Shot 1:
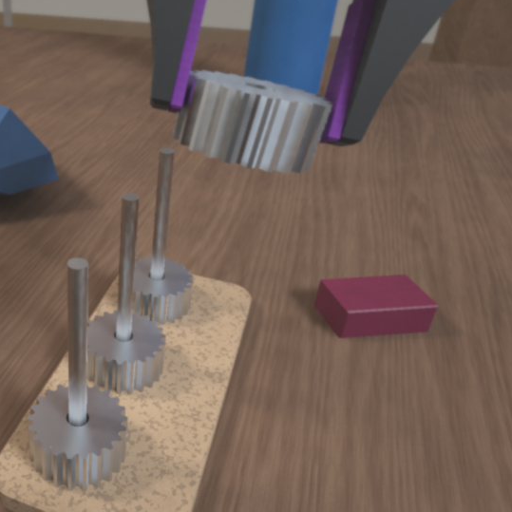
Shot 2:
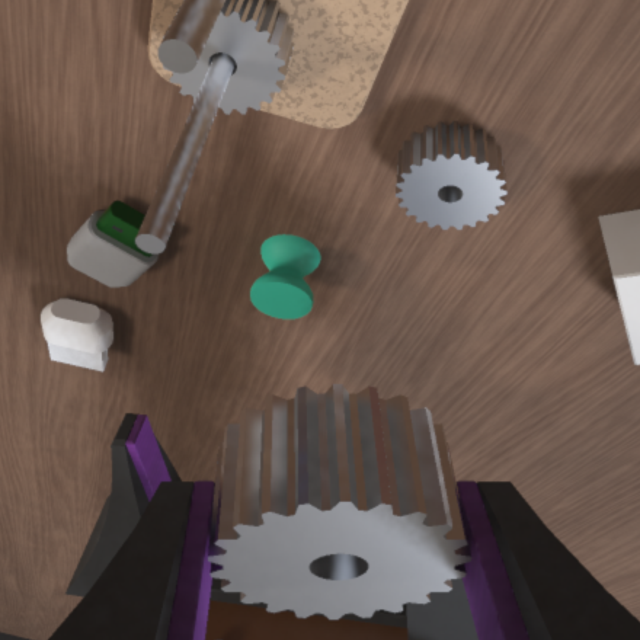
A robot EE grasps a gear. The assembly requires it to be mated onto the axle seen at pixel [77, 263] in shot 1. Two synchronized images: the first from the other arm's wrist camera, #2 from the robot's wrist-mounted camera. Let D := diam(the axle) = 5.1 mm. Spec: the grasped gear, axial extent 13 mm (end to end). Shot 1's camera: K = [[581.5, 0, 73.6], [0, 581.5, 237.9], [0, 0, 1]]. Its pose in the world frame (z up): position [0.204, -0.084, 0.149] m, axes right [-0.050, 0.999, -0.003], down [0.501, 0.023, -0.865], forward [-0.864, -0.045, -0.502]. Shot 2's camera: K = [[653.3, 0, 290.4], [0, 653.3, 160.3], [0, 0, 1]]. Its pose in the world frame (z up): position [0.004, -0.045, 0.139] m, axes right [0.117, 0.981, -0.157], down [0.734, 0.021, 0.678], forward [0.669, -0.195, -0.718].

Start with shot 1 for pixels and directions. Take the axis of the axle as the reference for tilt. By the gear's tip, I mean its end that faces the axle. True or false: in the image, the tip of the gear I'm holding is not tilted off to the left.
False
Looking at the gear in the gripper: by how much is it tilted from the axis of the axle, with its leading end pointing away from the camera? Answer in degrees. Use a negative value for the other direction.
-7
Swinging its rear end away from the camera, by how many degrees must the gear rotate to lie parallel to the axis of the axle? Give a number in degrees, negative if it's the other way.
-7
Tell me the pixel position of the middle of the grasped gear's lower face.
(240, 149)
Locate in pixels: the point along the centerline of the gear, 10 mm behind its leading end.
(254, 102)
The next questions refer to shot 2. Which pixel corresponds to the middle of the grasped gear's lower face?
(332, 453)
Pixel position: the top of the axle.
(150, 244)
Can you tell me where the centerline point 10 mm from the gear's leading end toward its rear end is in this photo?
(337, 536)
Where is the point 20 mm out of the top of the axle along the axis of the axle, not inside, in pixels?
(107, 349)
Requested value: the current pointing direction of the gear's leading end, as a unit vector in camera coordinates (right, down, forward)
[0.00, -0.59, 0.81]
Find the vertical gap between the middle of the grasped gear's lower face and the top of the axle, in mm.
30.6
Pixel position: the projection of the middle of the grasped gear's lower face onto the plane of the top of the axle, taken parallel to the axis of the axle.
(353, 262)
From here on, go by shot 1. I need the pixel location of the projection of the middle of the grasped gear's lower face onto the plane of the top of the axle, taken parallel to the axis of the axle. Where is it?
(221, 271)
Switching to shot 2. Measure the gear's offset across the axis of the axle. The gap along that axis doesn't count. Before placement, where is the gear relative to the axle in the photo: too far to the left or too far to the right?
It's too far to the right.
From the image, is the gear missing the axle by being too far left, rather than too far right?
No
